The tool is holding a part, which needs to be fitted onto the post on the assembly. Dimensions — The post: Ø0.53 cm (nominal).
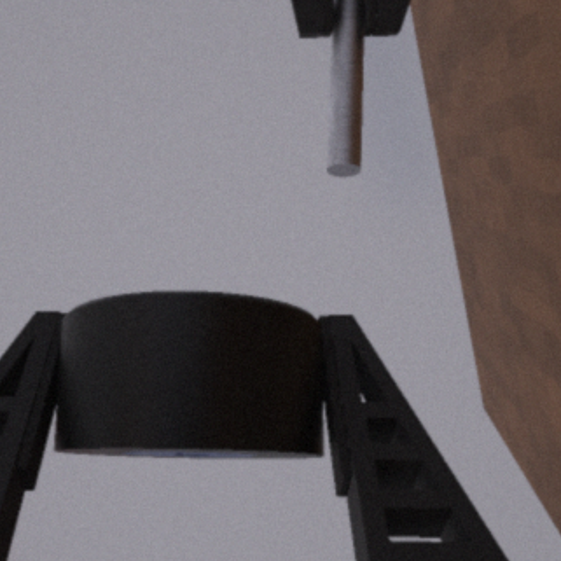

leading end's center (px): [192, 323]
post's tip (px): [343, 170]
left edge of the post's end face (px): [326, 170]
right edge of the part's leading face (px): [320, 323]
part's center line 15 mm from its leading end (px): [190, 424]
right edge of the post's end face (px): [360, 170]
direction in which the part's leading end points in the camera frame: [0.02, -0.97, 0.23]
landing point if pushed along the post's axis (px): [203, 162]
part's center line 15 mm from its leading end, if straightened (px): [185, 424]
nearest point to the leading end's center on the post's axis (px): [339, 332]
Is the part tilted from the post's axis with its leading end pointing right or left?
left
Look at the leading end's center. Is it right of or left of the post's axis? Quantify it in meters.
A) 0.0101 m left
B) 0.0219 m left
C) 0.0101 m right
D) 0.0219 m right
B
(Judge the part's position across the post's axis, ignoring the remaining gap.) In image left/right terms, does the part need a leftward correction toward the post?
No
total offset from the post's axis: 0.0219 m
